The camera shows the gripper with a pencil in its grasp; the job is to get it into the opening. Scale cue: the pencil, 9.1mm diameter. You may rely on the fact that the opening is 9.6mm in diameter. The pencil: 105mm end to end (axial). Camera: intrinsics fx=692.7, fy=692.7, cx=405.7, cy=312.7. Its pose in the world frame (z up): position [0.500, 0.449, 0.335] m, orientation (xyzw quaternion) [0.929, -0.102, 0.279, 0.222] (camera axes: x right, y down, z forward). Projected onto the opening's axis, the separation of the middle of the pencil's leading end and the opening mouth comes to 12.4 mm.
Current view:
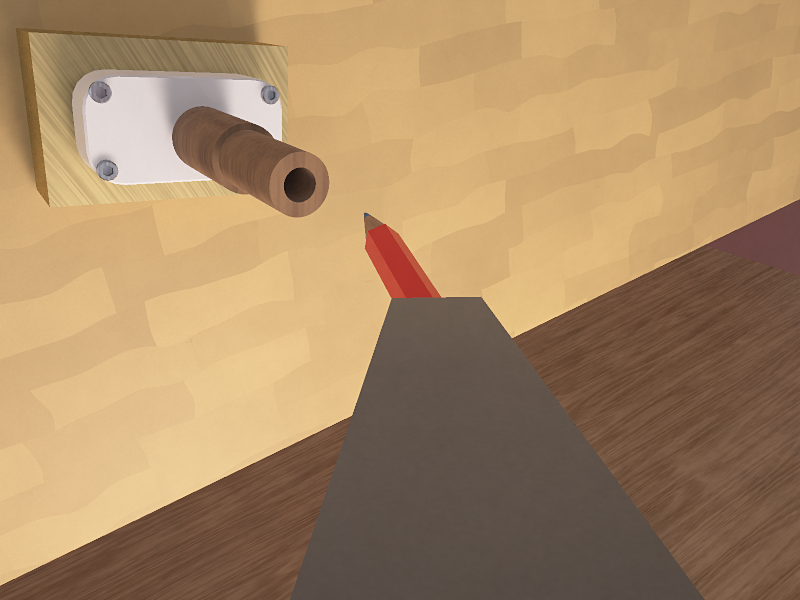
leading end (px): x=365, y=213
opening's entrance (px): x=300, y=185
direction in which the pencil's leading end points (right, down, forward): [-0.25, -0.46, 0.85]
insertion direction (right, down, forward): [-0.56, -0.36, 0.75]
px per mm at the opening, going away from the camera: 3.3
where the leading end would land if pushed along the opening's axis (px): x=342, y=203
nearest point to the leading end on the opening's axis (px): x=321, y=195

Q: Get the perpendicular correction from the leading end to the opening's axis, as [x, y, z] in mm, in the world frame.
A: [-12.3, 8.2, 0.0]

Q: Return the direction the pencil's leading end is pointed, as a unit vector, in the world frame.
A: [0.34, 0.02, -0.94]

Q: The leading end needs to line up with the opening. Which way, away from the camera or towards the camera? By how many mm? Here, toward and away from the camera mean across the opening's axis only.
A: towards, 14.8 mm

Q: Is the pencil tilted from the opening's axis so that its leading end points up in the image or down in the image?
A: up

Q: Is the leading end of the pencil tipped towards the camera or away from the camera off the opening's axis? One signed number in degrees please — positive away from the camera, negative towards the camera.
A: 15

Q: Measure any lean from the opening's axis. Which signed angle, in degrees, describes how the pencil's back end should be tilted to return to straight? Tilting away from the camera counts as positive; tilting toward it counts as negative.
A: +15°

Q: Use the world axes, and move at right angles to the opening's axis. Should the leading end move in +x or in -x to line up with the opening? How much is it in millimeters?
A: -x, 12.3 mm

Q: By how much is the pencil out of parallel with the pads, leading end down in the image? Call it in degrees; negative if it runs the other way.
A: 0
